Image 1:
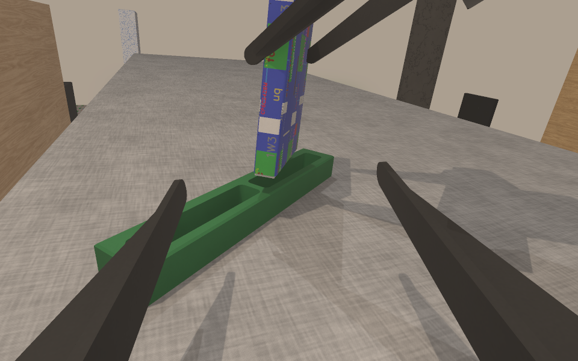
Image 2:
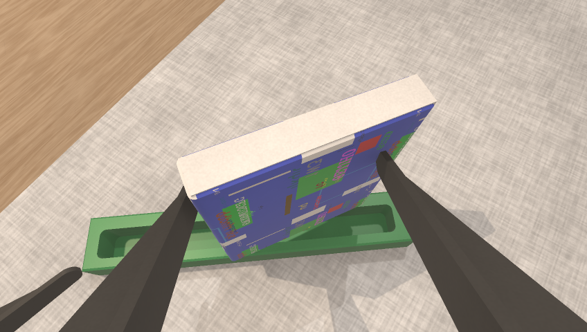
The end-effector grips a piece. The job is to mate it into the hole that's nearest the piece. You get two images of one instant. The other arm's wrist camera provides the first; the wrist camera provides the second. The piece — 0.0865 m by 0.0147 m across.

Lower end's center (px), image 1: (278,160)
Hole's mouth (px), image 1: (289,167)
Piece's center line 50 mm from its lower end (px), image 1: (286,92)
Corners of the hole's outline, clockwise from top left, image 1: (245,181), (305,152), (322,156), (266,188)
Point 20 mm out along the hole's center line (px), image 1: (291,143)
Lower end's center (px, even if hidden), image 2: (296,221)
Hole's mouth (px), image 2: (323,223)
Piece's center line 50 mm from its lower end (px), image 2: (302,191)
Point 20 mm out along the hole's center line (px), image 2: (324,214)
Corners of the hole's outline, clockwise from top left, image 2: (251,216), (390,203), (396,231), (252,244)
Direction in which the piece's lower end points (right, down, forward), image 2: [-0.06, 0.42, 0.90]
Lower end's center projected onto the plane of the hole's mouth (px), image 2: (296,225)
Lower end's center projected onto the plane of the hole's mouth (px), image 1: (277,173)
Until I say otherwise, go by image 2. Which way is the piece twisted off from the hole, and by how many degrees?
Counterclockwise, 20°
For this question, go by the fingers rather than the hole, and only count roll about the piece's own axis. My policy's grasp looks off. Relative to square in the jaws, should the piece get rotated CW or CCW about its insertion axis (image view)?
CW
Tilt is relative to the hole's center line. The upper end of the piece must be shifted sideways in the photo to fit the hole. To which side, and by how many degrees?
Left, 5°
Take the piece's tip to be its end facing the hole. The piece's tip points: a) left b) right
a
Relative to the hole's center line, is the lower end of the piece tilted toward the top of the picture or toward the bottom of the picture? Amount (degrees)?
Down, 1°
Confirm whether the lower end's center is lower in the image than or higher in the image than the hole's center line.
Lower
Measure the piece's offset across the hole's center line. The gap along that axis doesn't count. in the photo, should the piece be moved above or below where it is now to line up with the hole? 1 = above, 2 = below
1
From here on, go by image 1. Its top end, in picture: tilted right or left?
right
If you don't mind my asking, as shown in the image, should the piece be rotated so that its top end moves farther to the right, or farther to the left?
Its top end should move 2° farther to the left.
